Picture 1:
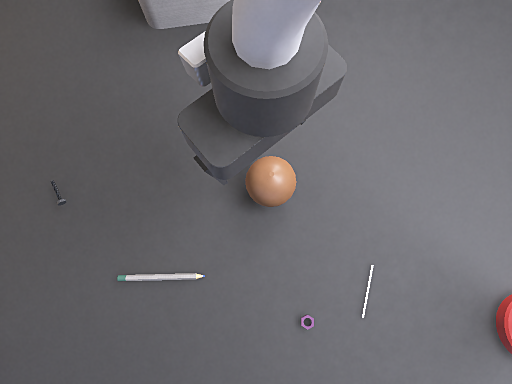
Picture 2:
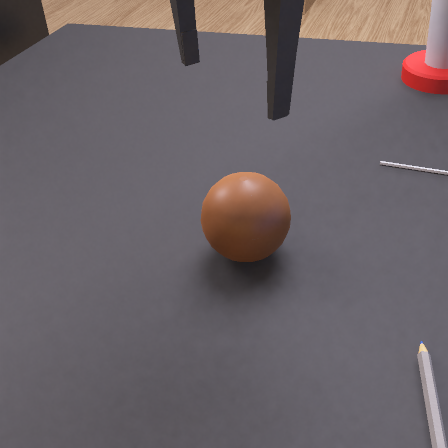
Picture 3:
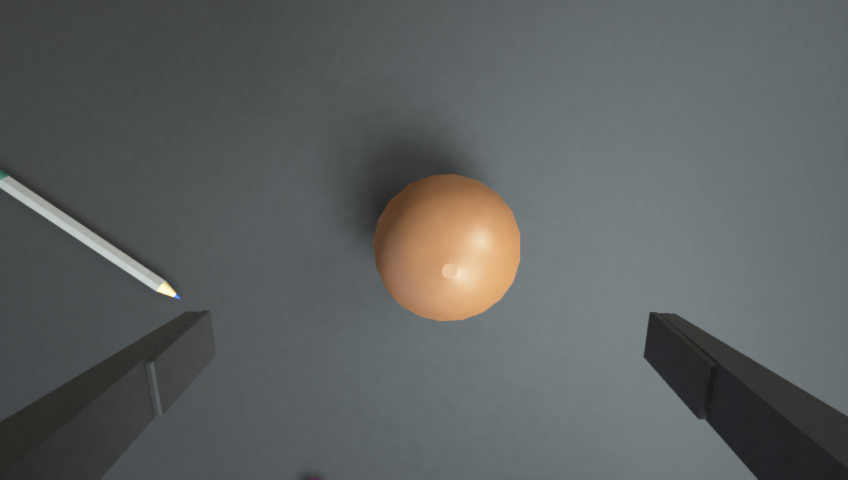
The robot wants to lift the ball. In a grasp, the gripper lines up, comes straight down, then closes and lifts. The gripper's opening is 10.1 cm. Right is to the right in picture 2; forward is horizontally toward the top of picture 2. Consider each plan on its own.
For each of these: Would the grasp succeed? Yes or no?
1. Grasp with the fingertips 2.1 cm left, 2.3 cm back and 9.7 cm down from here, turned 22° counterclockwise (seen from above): No
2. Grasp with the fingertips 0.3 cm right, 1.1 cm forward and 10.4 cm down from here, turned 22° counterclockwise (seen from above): Yes
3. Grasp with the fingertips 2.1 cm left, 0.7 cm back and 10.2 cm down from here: No
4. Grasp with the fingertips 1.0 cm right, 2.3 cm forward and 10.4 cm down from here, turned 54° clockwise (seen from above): Yes
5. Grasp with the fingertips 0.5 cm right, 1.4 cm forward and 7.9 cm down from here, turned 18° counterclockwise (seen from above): No
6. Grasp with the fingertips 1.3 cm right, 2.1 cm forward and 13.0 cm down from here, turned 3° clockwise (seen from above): Yes
